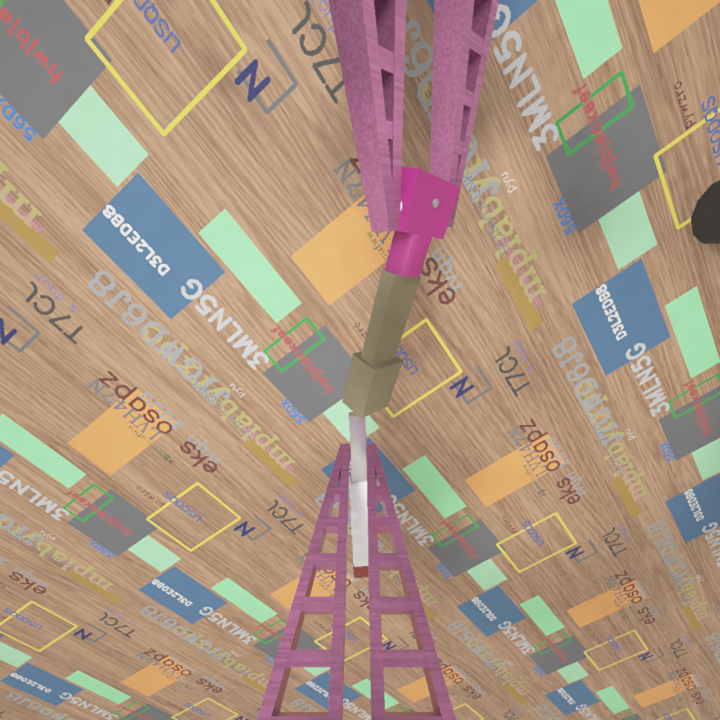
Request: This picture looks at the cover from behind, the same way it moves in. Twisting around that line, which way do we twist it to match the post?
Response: Clockwise.

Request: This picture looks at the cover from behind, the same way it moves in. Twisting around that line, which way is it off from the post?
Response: Counterclockwise.

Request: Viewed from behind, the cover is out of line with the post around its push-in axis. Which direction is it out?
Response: Counterclockwise

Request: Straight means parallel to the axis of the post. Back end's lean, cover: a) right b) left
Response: a

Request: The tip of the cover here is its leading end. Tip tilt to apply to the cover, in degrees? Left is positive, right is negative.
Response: -13°

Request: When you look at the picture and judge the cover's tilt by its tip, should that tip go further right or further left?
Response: The tip should go further right.

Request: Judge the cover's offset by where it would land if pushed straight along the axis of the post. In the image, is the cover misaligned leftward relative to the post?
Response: No

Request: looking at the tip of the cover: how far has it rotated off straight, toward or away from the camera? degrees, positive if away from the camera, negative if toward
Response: +4°

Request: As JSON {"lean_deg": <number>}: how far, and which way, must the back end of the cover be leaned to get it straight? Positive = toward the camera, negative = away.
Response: {"lean_deg": -4}

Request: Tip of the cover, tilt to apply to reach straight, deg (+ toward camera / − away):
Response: 4°
